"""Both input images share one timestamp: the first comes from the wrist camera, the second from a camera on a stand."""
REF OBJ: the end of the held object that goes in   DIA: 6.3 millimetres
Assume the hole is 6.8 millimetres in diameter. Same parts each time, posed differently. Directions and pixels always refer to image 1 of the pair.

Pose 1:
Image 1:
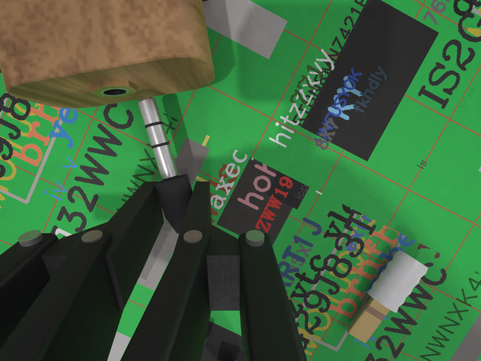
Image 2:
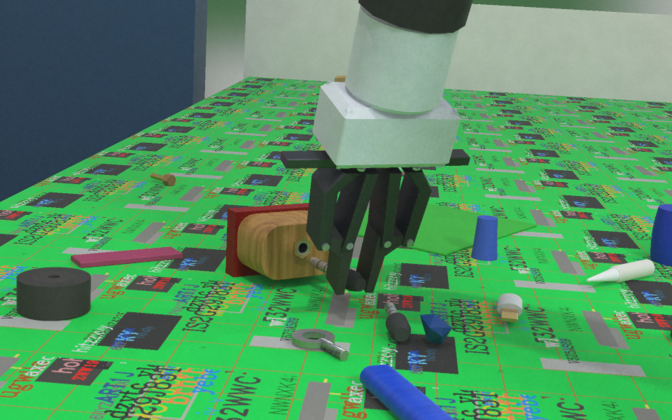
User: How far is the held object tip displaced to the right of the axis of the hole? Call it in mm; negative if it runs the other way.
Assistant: 9.2
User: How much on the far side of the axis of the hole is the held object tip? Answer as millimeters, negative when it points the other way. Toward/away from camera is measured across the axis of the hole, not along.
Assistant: 6.1
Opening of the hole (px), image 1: (115, 92)
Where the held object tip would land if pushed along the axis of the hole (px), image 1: (145, 94)
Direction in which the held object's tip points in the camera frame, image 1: [-0.26, -0.95, -0.16]

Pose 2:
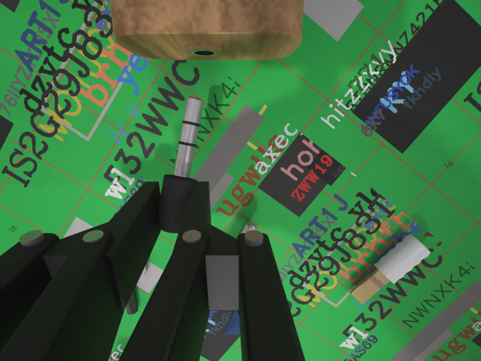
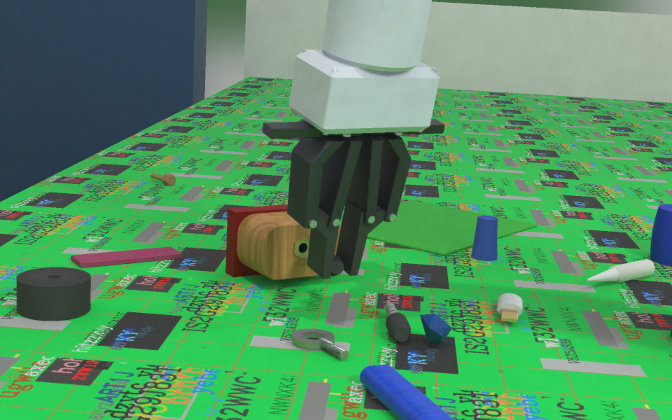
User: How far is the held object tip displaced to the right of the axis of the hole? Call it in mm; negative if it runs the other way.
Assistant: -3.6
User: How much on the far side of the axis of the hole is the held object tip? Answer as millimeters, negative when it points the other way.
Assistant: 2.2
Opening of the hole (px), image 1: (204, 53)
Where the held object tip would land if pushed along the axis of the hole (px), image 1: (194, 54)
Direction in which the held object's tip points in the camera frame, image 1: [0.20, -0.97, -0.11]

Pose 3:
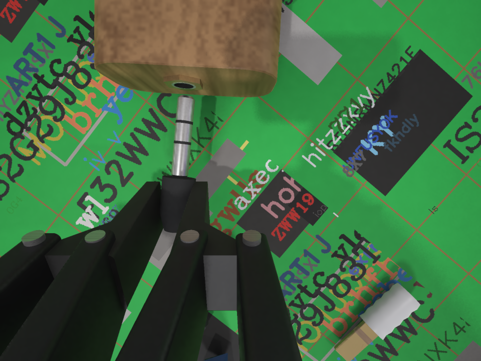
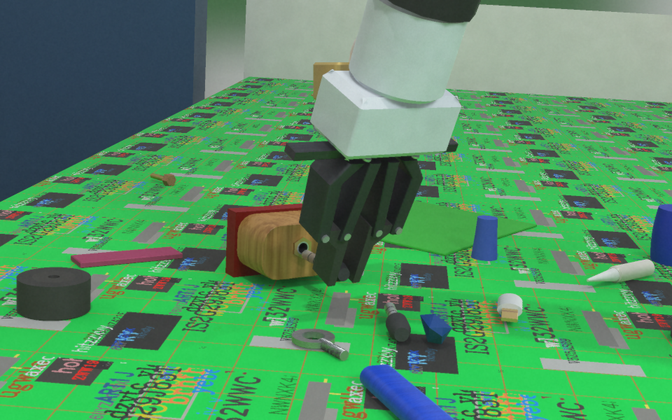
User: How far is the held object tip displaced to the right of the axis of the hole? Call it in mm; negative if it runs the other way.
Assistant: 1.1
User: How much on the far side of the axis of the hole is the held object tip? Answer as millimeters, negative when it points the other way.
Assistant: 3.3
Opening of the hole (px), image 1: (183, 85)
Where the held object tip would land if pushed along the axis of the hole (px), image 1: (186, 88)
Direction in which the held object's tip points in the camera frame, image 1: [0.11, -0.99, -0.09]

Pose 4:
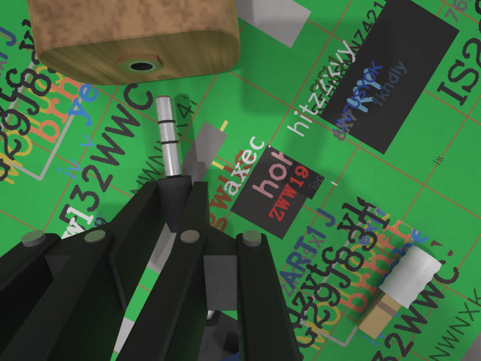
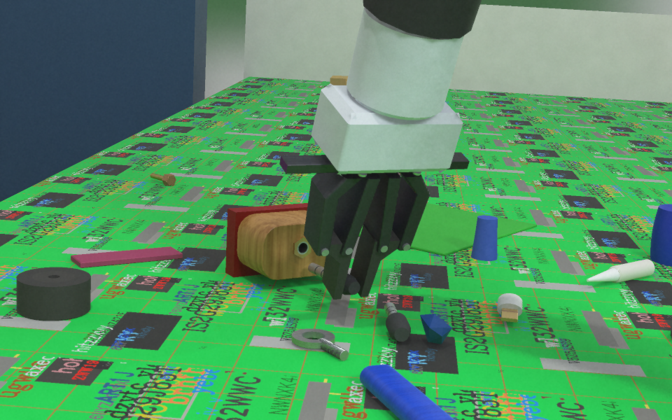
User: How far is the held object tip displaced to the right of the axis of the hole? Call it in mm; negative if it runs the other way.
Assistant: 5.7
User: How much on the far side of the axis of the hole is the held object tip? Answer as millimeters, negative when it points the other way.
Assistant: 9.9
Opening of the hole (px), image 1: (141, 66)
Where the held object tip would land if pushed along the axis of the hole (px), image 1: (160, 76)
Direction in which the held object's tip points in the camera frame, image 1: [-0.12, -0.99, -0.08]
